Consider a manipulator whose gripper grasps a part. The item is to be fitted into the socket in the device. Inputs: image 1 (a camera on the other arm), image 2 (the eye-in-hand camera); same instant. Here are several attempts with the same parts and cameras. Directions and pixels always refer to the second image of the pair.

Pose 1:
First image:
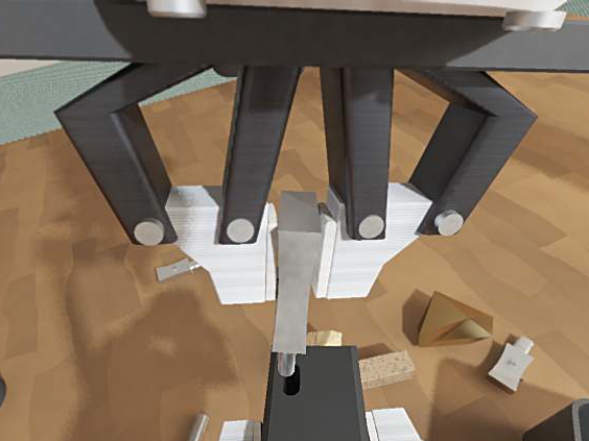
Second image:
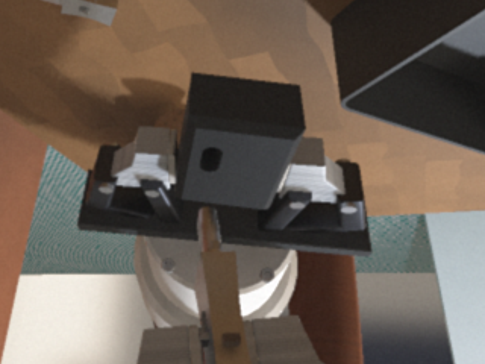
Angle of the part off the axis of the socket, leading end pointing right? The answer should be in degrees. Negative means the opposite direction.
-8.4

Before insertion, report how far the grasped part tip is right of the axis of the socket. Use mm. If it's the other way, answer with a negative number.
-0.7

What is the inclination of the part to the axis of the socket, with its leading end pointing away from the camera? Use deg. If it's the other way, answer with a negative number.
2.1
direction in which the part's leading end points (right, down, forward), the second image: [-0.03, -0.70, 0.71]

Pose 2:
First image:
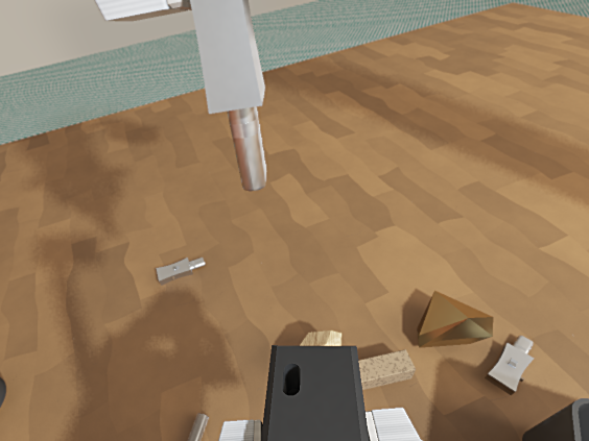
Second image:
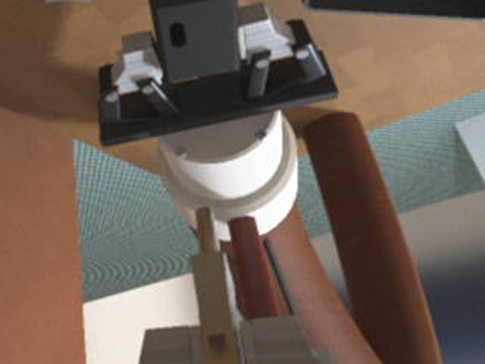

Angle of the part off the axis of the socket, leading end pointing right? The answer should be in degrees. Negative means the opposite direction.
1.9

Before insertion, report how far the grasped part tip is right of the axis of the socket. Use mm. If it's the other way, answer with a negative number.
-1.3

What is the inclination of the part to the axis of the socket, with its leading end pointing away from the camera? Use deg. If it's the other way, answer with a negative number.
2.6
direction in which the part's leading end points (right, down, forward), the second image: [-0.03, -0.70, 0.71]

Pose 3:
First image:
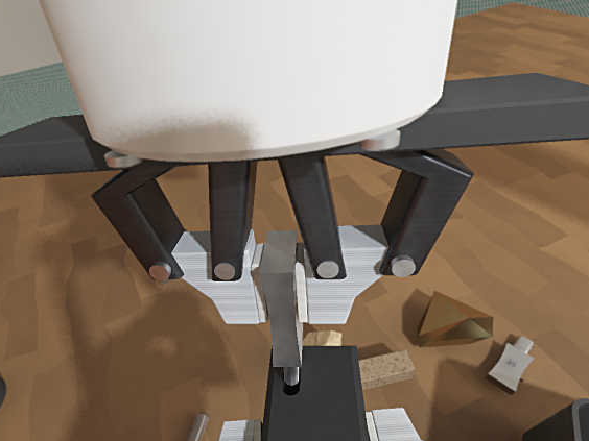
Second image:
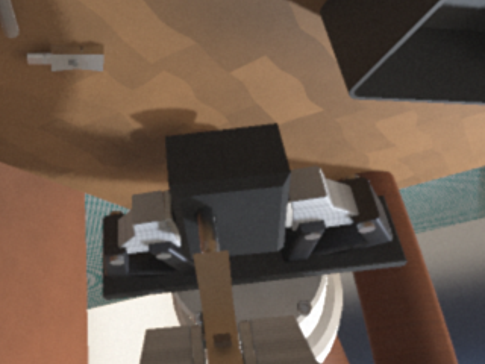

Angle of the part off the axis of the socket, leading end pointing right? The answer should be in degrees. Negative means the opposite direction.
-0.6

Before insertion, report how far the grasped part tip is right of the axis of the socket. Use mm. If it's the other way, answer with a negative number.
0.1

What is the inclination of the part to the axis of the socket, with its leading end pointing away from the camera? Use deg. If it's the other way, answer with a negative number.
2.0
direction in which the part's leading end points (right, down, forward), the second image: [-0.03, -0.70, 0.71]

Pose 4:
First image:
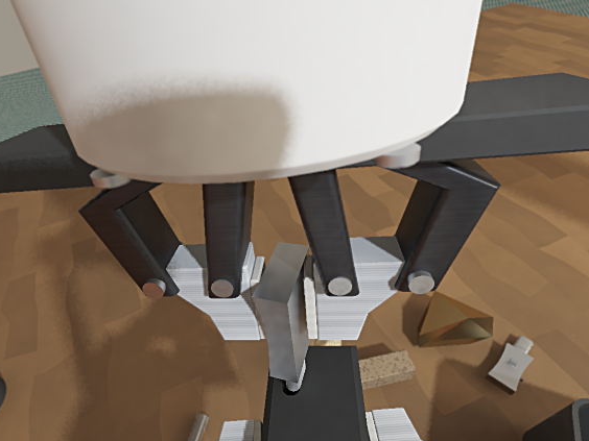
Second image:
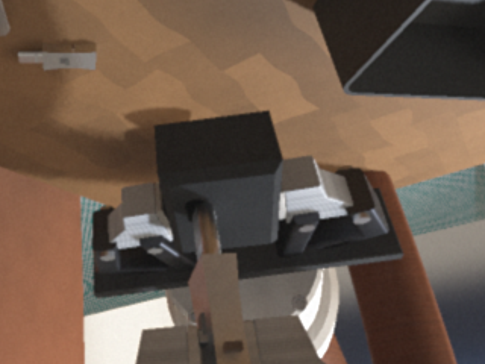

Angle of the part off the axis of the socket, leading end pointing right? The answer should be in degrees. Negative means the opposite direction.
-0.5

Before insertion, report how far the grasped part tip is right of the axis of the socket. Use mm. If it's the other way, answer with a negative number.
1.5

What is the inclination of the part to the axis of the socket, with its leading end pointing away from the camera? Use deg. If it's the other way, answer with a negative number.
-5.3
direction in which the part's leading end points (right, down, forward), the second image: [-0.06, -0.78, 0.62]

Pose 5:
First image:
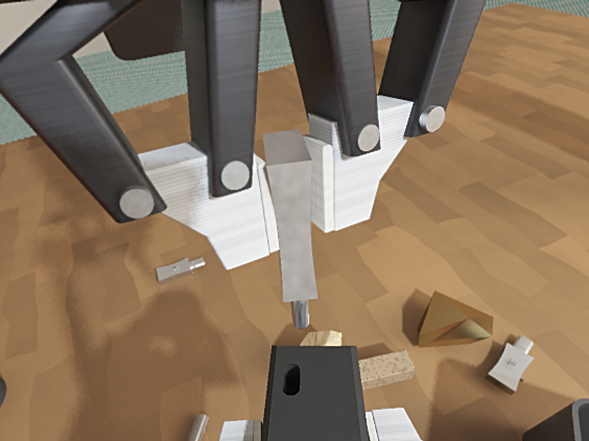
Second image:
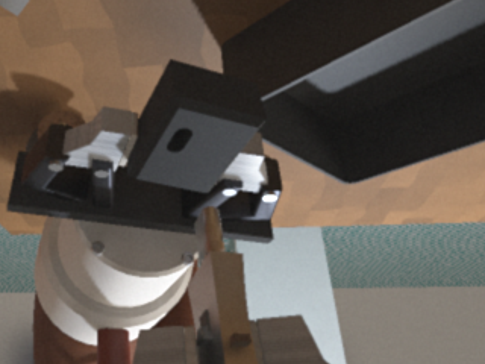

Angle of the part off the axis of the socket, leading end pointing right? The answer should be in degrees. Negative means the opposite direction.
0.0

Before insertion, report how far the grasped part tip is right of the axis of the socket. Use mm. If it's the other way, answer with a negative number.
4.7

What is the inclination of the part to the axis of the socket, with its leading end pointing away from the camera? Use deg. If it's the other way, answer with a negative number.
-0.3
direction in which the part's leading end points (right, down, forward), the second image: [-0.03, -0.71, 0.71]

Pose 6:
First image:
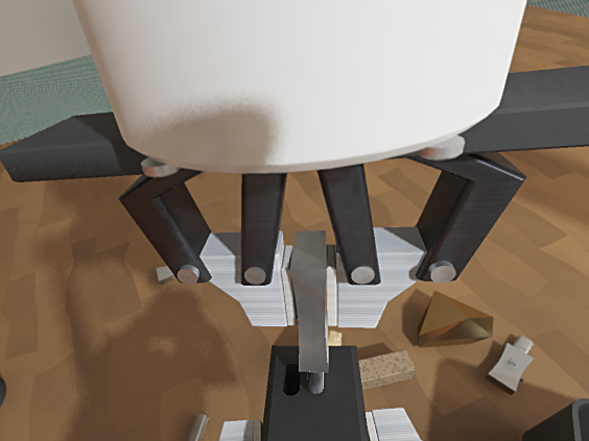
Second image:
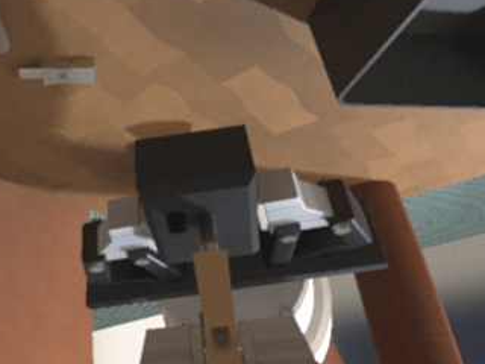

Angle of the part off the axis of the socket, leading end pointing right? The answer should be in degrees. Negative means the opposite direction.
0.0

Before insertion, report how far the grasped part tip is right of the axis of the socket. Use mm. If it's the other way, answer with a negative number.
7.4

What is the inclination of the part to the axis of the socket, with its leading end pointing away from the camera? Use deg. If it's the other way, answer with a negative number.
5.8
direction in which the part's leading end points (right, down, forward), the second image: [-0.02, -0.63, 0.78]
